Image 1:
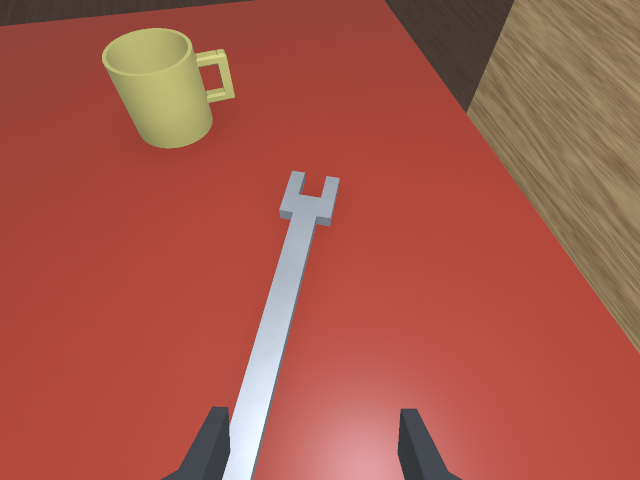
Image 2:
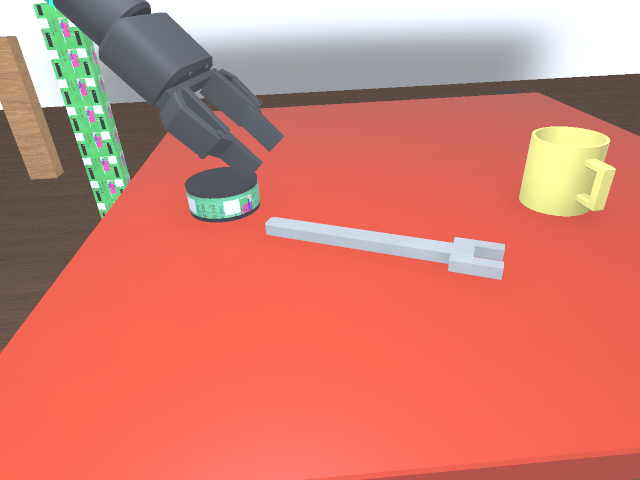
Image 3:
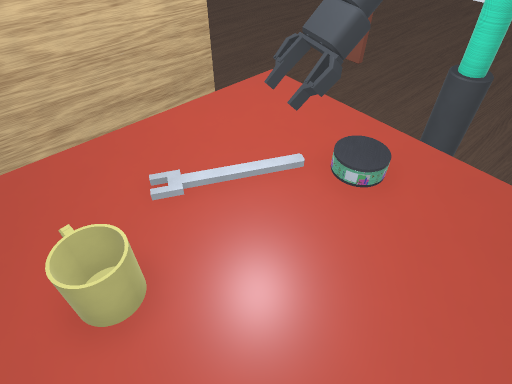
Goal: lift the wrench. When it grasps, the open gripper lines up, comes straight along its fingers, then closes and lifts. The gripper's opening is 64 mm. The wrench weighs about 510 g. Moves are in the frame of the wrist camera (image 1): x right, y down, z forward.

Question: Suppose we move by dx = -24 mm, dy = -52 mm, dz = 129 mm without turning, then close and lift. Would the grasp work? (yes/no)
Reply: no

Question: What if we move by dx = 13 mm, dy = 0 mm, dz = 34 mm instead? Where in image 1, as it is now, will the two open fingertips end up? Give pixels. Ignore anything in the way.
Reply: (275, 392) and (411, 393)

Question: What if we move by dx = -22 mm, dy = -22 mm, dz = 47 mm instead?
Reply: (209, 337) and (335, 339)
